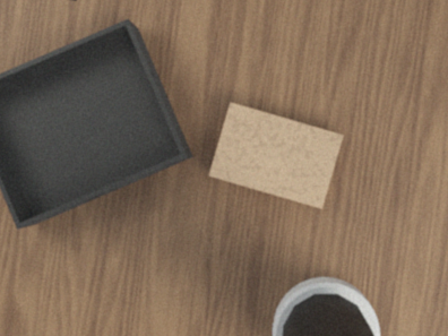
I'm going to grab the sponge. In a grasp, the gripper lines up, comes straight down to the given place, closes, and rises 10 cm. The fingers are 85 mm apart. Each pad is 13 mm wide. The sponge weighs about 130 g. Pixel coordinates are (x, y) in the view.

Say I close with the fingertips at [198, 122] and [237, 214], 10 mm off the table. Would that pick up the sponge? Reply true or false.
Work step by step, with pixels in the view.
Way in: clear.
The fingers overlap it by 17 mm from their tips.
They meet a corner or a slope.
That's too steep for friction to hold.
Answer: false
